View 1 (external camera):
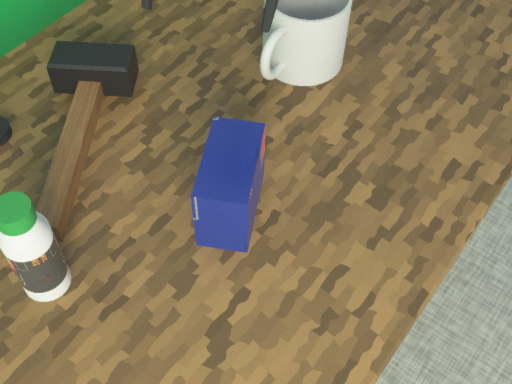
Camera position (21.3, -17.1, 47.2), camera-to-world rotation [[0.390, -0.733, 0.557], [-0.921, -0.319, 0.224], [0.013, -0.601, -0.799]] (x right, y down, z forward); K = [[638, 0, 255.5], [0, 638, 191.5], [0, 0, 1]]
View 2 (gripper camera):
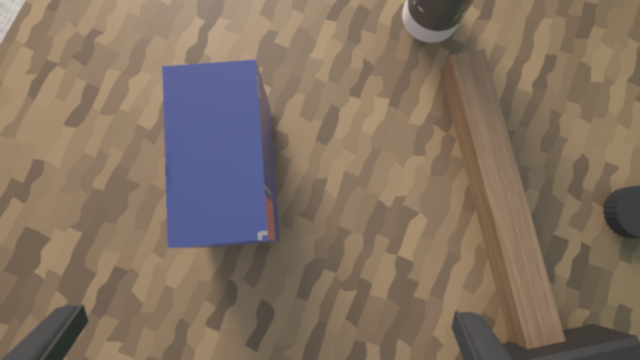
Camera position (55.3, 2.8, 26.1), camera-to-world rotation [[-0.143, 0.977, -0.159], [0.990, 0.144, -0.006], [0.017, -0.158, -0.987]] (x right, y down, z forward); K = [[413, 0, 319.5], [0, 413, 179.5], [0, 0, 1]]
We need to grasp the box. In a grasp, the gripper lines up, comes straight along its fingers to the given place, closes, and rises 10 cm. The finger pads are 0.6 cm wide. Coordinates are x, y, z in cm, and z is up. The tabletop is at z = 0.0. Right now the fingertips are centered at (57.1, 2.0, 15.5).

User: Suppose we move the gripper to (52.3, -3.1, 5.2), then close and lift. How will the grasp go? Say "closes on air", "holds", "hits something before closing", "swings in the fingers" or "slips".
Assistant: holds

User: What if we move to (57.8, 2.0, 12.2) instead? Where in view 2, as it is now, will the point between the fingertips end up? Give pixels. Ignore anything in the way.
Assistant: (277, 319)

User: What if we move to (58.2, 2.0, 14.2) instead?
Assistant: (269, 346)

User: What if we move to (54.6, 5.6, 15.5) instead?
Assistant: (425, 233)
